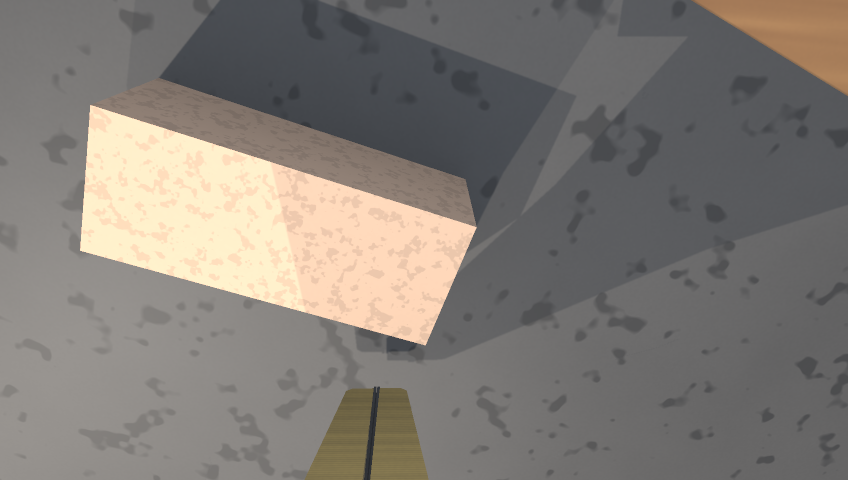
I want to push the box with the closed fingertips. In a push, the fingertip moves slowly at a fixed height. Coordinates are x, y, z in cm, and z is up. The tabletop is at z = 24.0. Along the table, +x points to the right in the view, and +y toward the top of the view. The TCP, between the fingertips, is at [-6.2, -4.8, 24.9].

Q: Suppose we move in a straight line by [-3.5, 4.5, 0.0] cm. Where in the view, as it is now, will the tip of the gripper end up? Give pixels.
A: [192, 224]

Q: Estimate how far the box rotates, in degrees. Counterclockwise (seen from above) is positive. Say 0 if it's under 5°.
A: -15
